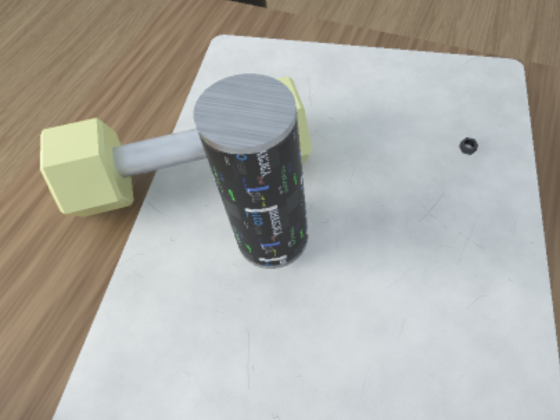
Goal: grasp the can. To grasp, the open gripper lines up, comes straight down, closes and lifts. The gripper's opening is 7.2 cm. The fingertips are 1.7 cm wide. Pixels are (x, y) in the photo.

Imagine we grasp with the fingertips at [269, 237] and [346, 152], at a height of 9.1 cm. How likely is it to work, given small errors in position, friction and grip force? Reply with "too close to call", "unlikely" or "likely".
unlikely
